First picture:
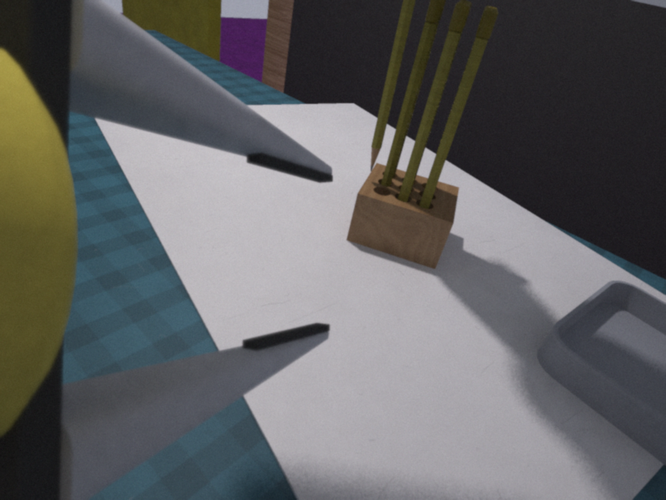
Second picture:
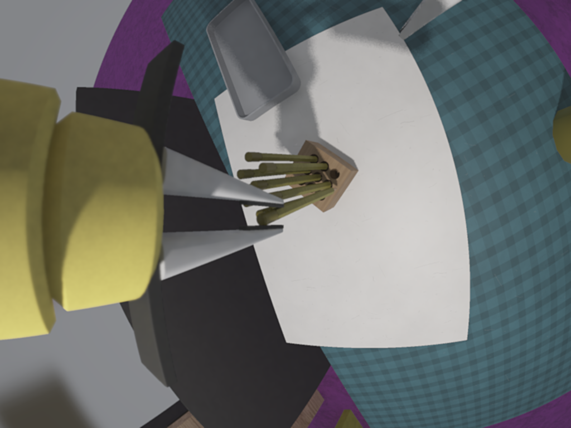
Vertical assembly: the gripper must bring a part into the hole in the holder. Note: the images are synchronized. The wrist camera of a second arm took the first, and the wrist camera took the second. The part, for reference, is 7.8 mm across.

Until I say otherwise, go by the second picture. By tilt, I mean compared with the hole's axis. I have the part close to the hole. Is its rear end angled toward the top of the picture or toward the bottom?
Bottom

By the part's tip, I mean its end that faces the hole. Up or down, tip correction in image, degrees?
Down 2°

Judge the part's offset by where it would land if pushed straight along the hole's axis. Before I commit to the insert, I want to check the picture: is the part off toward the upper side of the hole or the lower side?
It's off toward the lower side in the picture.

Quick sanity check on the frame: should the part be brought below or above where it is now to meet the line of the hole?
Above
